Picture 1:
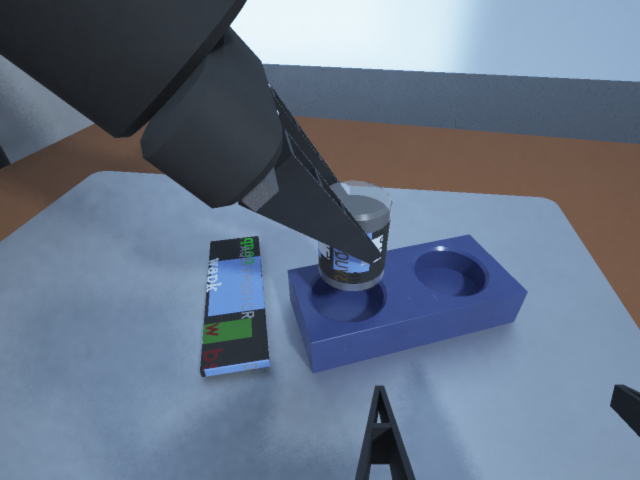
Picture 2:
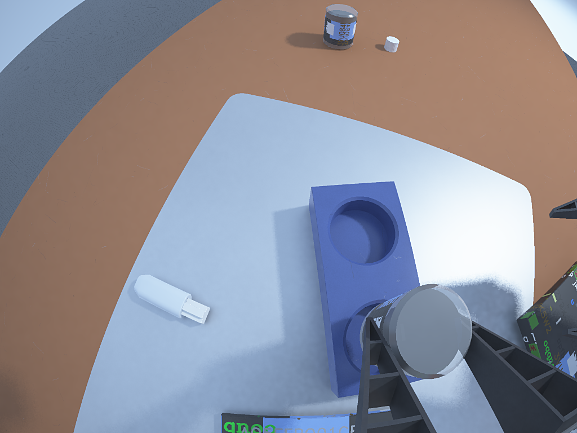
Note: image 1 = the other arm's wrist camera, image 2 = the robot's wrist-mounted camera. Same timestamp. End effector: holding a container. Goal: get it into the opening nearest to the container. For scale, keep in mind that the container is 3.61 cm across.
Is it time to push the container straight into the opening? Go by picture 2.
Yes. It's lined up and straight, so push it straight in.
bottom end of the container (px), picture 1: (351, 270)
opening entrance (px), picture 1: (347, 291)
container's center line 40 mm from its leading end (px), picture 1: (354, 209)
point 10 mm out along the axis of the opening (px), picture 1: (347, 279)
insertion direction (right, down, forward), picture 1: [0.02, 0.79, 0.61]
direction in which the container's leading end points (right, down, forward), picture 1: [0.02, 0.79, 0.61]
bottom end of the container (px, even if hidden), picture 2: (392, 335)
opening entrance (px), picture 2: (382, 339)
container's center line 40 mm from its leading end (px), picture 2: (426, 331)
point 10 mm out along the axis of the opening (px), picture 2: (388, 338)
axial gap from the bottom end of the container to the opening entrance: 16.2 mm
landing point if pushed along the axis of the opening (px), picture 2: (382, 336)
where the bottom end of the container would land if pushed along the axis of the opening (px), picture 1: (349, 291)
